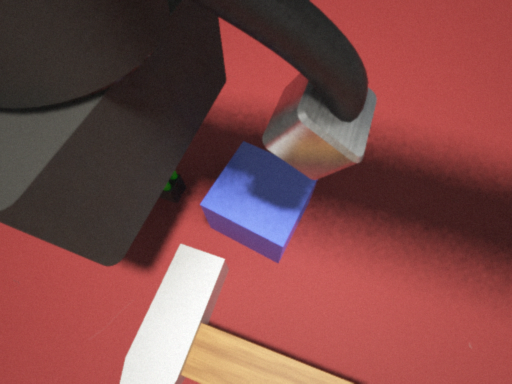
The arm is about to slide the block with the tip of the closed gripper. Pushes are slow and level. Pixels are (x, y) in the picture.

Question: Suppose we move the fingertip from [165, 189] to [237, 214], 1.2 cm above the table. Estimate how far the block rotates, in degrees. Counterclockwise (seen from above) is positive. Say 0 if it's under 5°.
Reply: 17
